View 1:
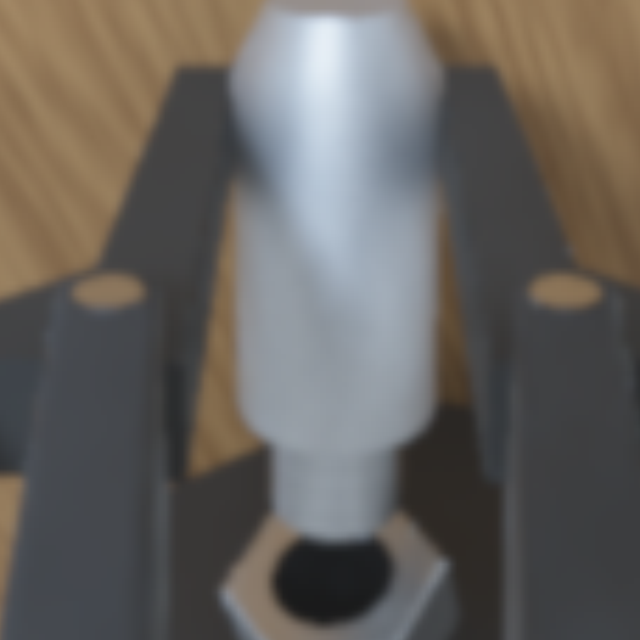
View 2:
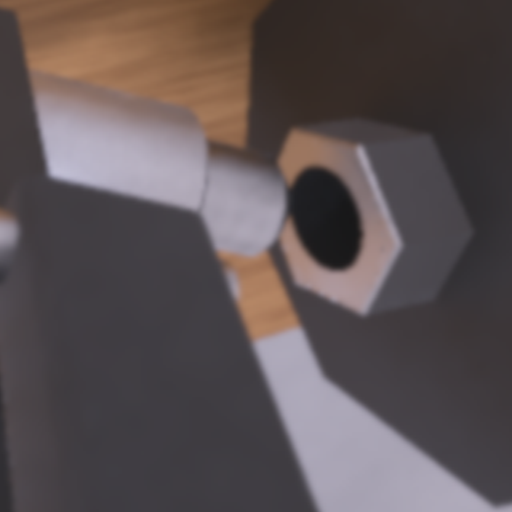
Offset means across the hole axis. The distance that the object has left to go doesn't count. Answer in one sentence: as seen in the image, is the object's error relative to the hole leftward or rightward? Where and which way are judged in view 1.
Its error is rightward.

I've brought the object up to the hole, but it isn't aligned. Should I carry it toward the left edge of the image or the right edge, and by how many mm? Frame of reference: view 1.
The left edge, 2.3 mm

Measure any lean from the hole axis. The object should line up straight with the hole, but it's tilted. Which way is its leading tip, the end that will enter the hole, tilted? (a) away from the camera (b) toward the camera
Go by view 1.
b

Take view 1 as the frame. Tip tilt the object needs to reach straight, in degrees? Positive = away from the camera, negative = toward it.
+16.0°

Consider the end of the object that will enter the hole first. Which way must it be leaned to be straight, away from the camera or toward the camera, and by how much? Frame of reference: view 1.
Away from the camera, 16.0°

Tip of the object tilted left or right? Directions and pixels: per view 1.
Left

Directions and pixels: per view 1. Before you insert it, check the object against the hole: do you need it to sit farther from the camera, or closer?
Closer

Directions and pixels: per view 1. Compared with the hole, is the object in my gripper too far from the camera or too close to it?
It's too far from the camera.

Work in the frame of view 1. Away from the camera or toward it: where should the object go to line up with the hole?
Toward it
